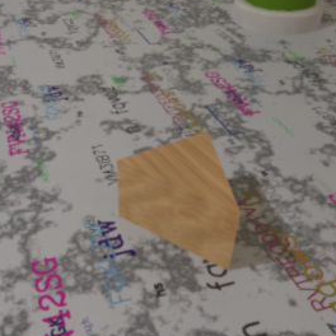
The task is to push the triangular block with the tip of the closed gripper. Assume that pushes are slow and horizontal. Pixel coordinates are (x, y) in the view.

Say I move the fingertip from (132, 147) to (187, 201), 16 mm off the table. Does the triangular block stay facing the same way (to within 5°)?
Yes
